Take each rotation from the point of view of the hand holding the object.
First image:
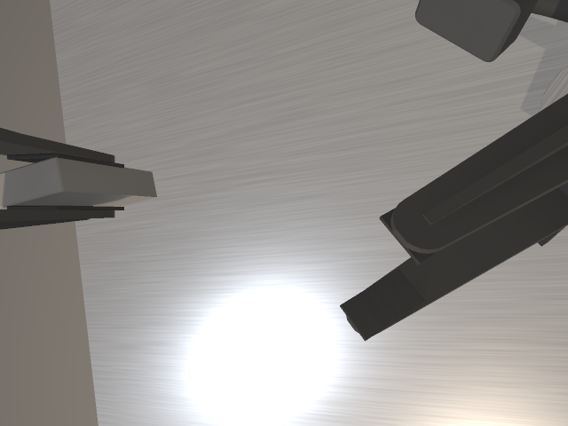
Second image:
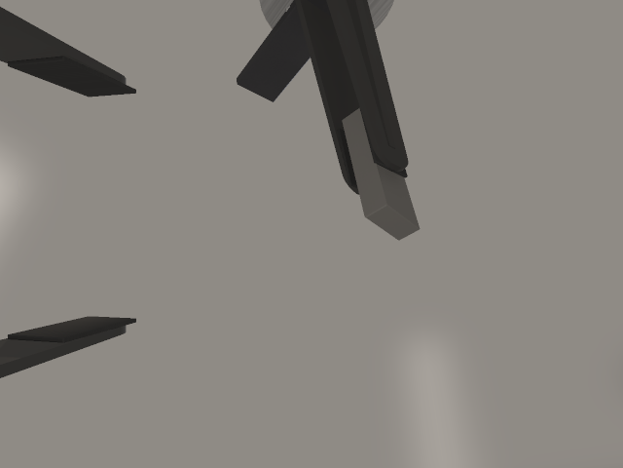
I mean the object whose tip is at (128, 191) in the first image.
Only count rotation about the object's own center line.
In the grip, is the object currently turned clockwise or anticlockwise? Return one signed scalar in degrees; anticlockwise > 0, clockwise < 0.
13
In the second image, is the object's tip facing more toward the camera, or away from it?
Toward
